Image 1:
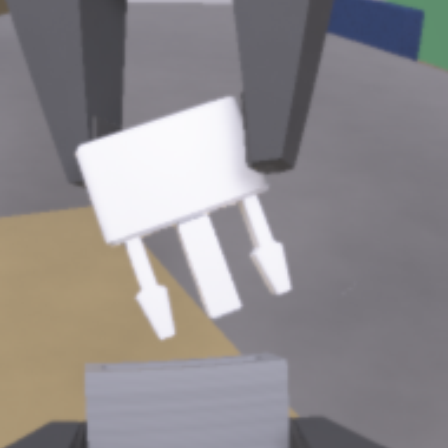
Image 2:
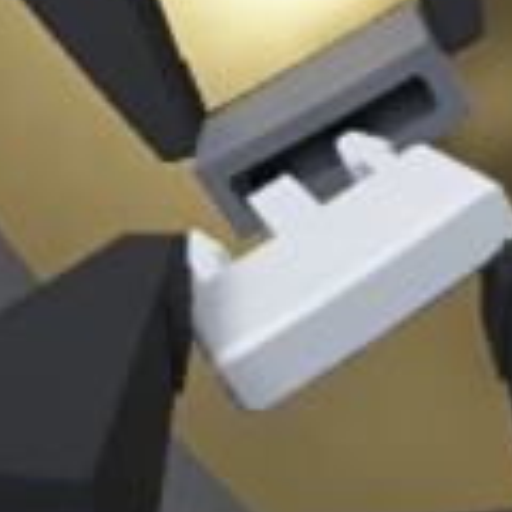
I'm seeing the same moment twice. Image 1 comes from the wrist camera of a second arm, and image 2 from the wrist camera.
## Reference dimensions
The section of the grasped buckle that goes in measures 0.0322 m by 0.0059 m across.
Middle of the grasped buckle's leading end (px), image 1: (224,313)
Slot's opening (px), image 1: (183,363)
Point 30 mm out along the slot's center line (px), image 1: (176,220)
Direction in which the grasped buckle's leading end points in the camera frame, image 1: [0.34, 0.92, -0.20]
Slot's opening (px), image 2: (333,145)
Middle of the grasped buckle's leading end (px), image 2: (277,202)
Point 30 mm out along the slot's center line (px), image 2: (340,236)
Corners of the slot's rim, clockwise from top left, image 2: (225,179), (419,71), (442,107), (249,214)
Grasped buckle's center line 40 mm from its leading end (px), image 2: (367,295)
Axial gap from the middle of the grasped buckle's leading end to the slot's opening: 10.0 mm
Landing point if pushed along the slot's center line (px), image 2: (278,174)
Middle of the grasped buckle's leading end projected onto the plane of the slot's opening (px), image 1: (227,360)
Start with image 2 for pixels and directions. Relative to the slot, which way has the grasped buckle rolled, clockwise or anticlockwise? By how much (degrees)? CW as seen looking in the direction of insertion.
Clockwise, 2 degrees
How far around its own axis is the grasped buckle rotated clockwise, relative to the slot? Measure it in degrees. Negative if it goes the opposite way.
+2
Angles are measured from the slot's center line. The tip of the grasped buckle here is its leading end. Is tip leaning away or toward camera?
away
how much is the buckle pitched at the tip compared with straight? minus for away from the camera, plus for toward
-9°
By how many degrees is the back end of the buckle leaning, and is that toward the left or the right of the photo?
15°, toward the right.
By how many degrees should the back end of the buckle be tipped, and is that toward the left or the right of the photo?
15°, toward the left.
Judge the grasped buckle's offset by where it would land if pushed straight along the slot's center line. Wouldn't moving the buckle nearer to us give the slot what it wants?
Yes
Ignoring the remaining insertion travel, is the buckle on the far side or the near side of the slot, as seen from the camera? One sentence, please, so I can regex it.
It is on the far side.
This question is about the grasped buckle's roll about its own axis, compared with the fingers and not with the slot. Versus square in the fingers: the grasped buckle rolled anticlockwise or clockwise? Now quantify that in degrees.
Anticlockwise, 29 degrees
